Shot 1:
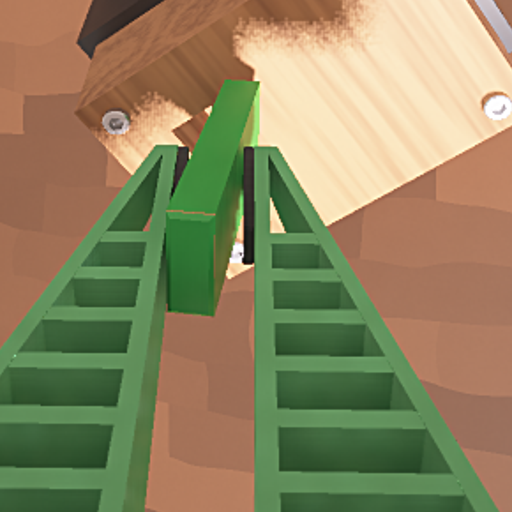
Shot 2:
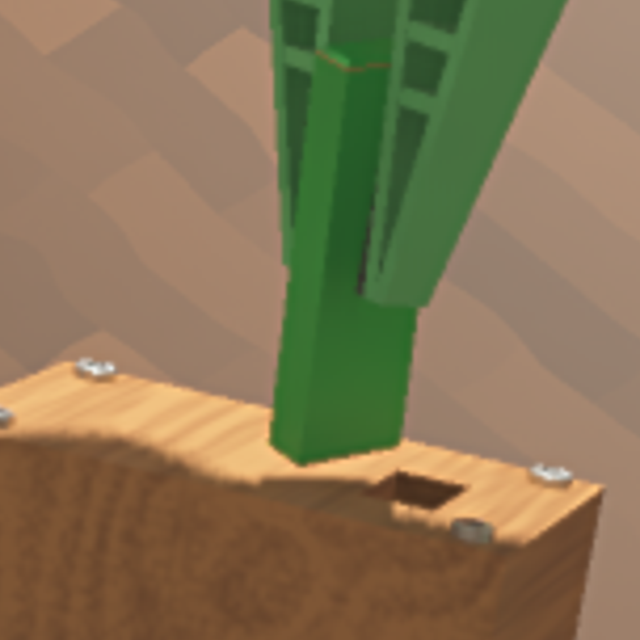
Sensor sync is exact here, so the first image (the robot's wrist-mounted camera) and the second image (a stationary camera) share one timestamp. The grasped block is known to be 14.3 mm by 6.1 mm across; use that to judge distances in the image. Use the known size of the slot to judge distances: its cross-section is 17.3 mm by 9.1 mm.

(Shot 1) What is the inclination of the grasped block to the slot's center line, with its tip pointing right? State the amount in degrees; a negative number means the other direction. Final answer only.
7.6

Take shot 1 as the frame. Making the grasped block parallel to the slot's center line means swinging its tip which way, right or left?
Left

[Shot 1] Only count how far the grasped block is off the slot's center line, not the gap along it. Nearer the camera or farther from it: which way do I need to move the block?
Farther from it.

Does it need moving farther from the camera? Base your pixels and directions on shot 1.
Yes.

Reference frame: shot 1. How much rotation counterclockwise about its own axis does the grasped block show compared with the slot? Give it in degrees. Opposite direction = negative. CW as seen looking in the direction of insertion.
-35.9

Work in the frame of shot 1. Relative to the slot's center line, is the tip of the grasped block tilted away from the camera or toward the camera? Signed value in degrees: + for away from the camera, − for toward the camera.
9.6

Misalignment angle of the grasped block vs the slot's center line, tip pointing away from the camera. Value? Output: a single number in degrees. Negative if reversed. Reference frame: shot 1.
9.6

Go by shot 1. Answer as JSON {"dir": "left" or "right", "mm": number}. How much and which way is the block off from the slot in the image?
{"dir": "right", "mm": 3.9}

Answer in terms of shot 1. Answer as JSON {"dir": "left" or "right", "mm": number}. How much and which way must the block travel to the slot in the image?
{"dir": "left", "mm": 3.9}
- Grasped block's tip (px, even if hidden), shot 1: (242, 117)
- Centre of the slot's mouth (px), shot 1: (219, 151)
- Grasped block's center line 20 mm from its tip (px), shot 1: (225, 167)
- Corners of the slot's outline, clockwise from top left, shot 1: (170, 130), (211, 105), (266, 171), (227, 194)
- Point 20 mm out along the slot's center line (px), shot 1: (215, 221)
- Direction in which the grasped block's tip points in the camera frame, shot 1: [0.14, -0.30, 0.94]
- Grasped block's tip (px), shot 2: (333, 450)
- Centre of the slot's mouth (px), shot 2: (415, 490)
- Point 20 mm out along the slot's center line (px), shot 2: (446, 320)
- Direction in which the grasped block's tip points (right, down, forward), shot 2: [-0.14, 0.92, 0.36]
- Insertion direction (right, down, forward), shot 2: [-0.19, 0.97, 0.16]
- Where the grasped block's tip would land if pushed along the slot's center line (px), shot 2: (328, 480)
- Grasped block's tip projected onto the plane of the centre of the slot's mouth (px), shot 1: (242, 107)
